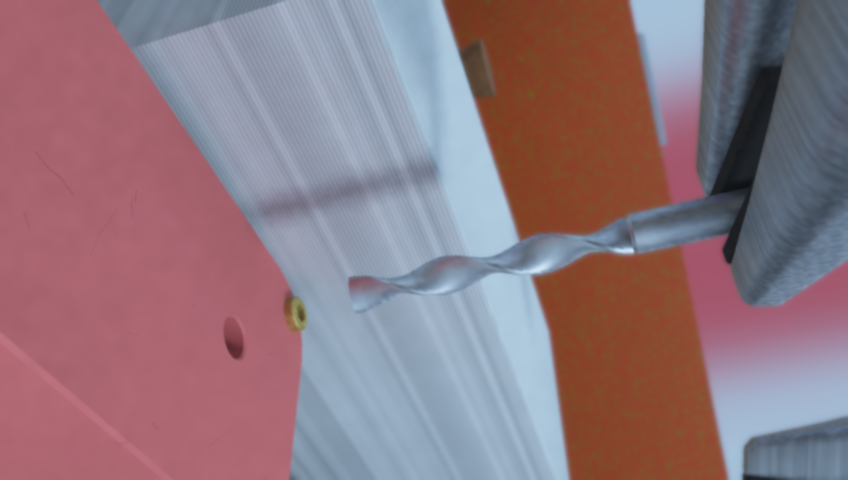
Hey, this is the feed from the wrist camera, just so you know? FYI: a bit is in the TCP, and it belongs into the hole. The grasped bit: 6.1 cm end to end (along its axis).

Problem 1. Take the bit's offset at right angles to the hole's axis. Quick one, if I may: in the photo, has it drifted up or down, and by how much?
Up, 2.0 mm

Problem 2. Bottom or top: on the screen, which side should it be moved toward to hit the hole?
bottom
